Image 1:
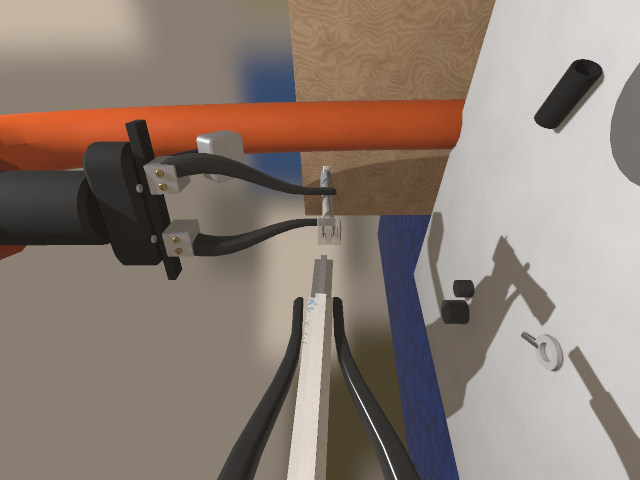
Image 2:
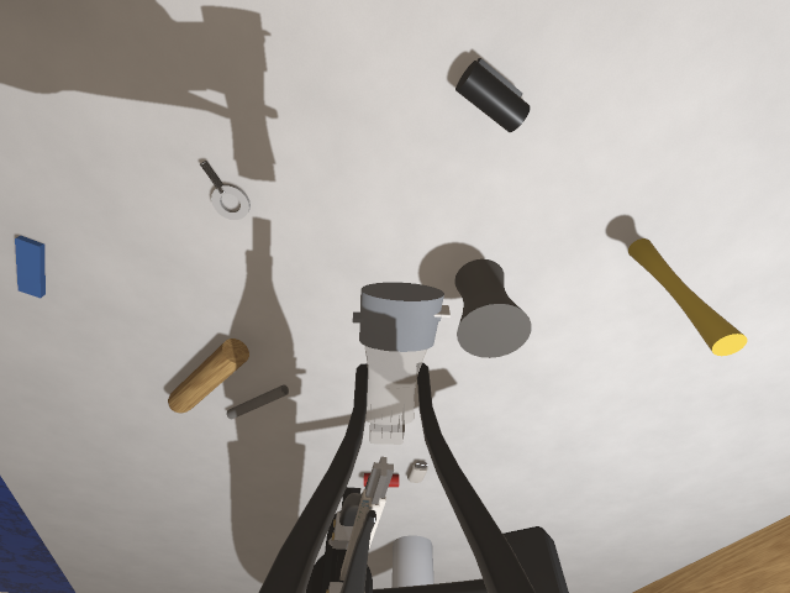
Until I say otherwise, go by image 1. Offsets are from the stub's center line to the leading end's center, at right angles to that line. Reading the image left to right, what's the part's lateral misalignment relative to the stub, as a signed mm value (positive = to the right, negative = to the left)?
+1.8 mm

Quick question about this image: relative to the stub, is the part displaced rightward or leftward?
It's displaced rightward.

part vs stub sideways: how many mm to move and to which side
1.8 mm, left

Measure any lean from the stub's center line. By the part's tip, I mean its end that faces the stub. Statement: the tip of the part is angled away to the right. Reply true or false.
true

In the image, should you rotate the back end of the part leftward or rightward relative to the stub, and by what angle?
Rightward, 4.1°

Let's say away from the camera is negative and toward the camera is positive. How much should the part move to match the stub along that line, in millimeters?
+3.2 mm

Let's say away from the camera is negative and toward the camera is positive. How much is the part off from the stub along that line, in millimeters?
-3.2 mm

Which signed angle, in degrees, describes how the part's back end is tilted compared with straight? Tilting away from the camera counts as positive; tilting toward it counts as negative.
+6.5°

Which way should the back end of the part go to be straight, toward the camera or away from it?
Toward the camera, by 6.5°.
